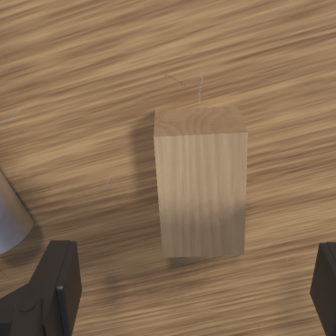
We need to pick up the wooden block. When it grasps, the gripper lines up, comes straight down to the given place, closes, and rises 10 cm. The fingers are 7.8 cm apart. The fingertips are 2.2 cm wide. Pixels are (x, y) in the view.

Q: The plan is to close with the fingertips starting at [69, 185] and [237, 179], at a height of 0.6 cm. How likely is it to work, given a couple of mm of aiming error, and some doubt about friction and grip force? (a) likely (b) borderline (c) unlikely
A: b
